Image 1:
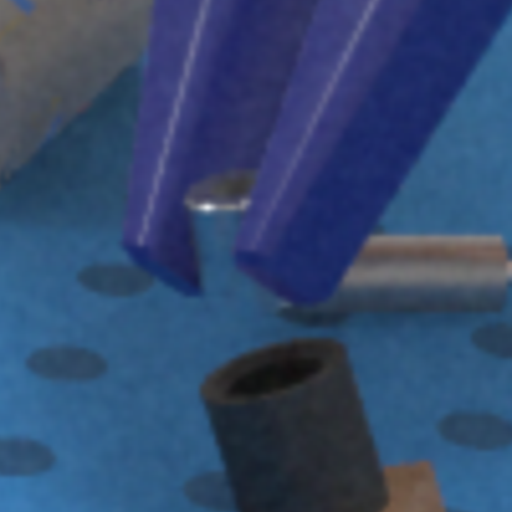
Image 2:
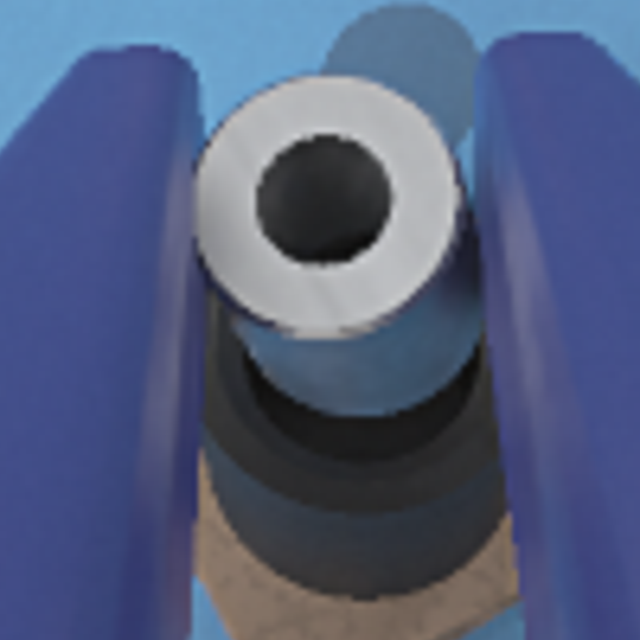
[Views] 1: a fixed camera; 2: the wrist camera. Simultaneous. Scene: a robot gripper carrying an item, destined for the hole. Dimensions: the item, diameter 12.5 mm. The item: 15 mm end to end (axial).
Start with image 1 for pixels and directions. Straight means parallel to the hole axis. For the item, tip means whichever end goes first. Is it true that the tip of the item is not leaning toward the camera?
Yes
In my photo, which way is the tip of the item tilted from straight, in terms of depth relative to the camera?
Away from the camera
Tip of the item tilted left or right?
Left
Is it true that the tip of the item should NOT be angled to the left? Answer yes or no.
yes
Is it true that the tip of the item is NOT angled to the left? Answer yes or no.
no
